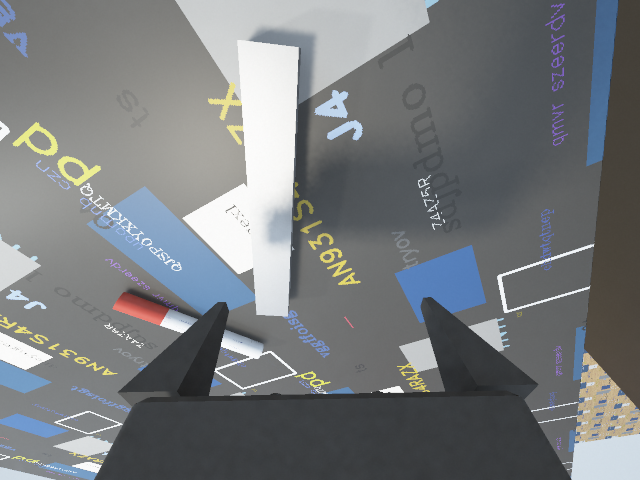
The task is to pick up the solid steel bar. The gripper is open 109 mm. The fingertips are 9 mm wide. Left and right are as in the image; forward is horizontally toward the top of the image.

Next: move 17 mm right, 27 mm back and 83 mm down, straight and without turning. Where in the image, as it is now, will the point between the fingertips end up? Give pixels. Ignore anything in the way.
[341, 250]

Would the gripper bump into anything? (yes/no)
yes
